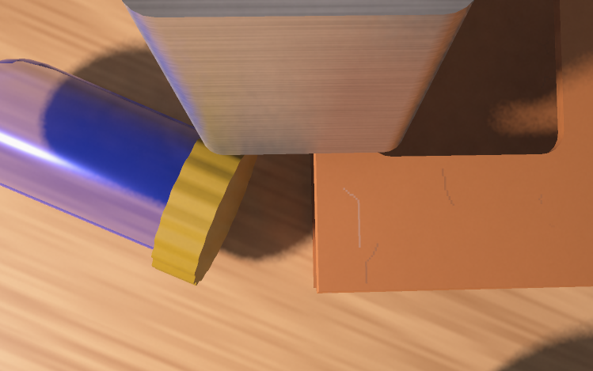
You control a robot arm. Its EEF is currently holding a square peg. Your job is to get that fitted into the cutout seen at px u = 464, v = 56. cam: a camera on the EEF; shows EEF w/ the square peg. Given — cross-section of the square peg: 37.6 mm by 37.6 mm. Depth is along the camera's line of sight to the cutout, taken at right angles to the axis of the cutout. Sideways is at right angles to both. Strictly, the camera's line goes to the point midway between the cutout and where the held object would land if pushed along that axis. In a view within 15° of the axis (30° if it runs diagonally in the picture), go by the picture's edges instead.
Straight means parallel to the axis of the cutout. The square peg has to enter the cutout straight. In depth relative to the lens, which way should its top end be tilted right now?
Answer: Toward the lens
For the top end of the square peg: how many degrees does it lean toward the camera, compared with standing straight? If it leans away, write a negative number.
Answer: -4.3°
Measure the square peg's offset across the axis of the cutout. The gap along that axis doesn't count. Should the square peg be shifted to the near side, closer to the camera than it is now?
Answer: No
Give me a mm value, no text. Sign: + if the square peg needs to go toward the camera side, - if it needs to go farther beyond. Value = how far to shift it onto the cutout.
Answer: -13.1
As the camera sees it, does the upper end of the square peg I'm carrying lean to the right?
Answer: No
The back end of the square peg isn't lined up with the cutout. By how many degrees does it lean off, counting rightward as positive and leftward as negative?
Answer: -2.5°
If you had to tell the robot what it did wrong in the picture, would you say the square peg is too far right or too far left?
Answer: I'd say it's too far left.
